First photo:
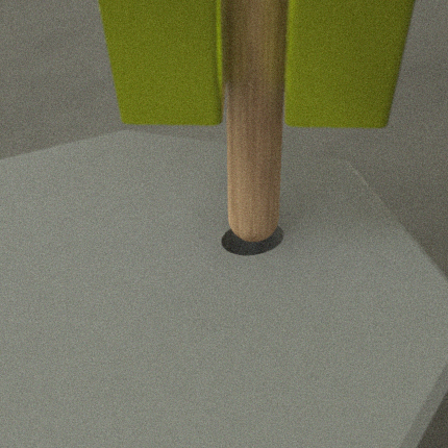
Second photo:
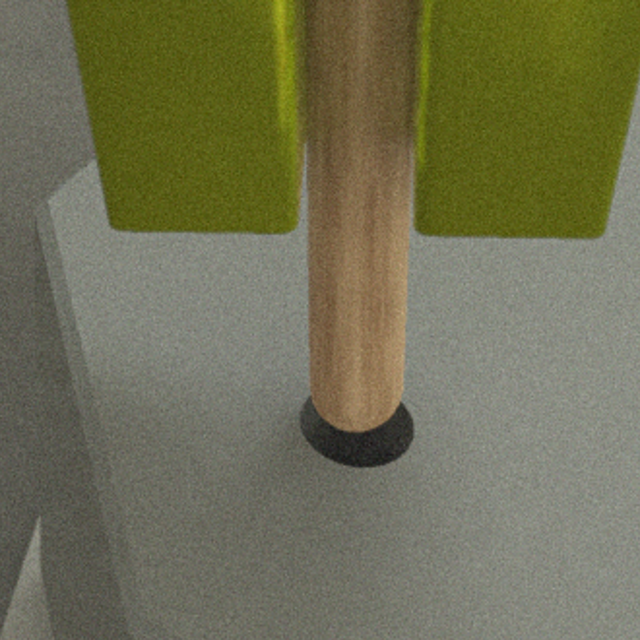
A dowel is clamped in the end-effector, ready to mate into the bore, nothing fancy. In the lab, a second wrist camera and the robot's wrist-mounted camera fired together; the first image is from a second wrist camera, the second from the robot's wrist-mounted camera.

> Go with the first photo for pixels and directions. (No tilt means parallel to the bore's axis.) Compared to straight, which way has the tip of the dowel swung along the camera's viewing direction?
Away from the camera
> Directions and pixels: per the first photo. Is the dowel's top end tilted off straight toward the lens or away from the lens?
Toward the lens, 8 degrees.
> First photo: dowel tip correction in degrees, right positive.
7
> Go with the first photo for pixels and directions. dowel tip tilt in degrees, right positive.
-7
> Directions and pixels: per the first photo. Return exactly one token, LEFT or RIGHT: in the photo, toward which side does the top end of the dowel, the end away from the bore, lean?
RIGHT
